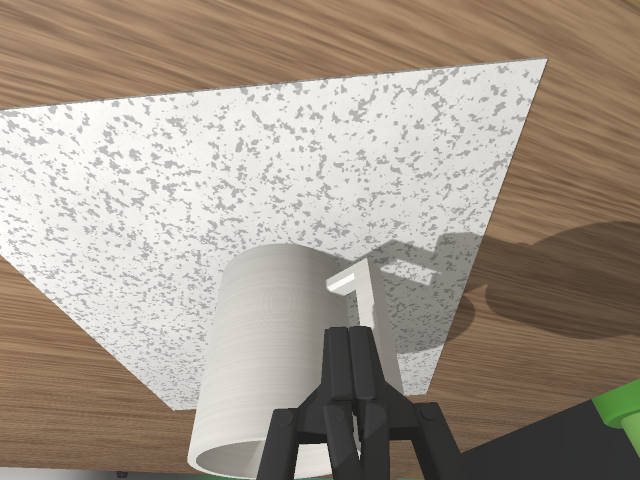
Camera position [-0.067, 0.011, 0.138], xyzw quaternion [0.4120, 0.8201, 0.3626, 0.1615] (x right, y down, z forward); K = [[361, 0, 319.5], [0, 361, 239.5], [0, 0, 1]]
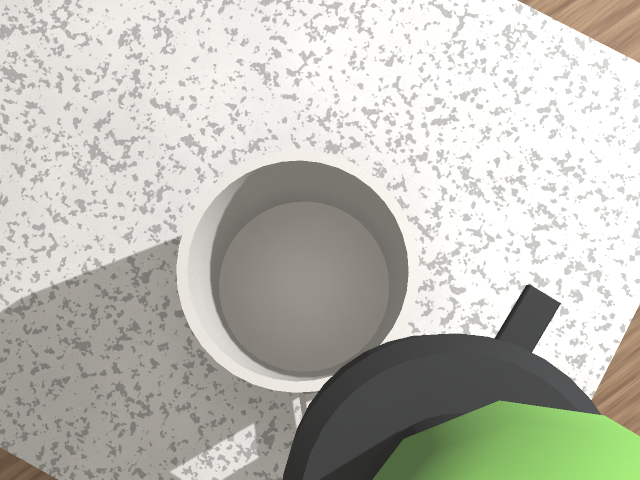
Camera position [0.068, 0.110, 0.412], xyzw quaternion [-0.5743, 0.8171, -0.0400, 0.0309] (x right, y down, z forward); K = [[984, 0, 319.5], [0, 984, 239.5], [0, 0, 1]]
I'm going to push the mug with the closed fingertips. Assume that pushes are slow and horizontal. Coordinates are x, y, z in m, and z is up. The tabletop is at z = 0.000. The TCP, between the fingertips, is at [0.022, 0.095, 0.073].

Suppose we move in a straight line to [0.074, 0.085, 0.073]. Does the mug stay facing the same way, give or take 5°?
No

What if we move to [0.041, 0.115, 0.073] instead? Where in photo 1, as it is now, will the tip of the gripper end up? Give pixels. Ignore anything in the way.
[354, 368]

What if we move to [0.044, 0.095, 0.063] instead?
[311, 338]

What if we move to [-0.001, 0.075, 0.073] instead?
[346, 288]

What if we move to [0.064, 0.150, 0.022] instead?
[364, 313]

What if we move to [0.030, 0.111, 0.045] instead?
[358, 299]

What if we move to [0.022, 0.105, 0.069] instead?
[366, 335]

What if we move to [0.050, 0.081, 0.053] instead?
[277, 313]

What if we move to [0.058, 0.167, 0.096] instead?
[417, 454]
